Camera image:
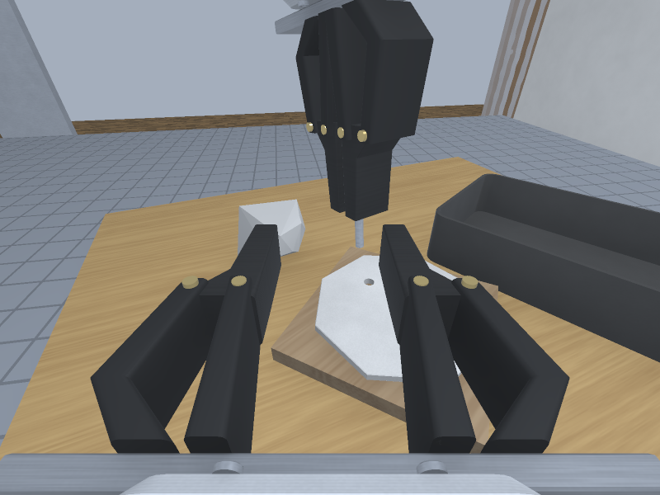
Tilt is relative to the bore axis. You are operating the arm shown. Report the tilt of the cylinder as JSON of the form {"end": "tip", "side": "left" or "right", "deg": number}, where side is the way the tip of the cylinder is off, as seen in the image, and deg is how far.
{"end": "tip", "side": "right", "deg": 4}
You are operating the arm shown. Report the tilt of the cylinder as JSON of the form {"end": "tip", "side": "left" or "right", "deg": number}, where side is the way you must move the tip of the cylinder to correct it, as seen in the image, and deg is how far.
{"end": "tip", "side": "left", "deg": 4}
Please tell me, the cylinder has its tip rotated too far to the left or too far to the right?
Too far to the right.
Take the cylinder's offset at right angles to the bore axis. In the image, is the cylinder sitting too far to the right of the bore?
No
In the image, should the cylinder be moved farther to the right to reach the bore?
Yes
